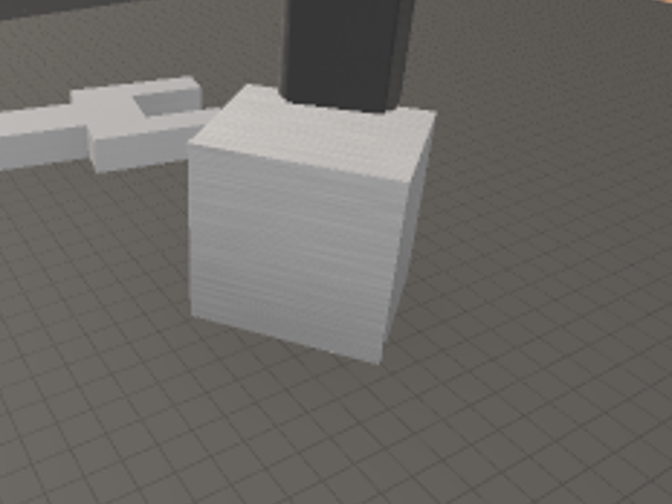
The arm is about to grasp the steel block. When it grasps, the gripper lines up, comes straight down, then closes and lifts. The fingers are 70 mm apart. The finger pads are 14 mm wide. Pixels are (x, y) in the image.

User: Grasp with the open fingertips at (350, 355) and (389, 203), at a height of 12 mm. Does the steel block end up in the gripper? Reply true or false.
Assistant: true
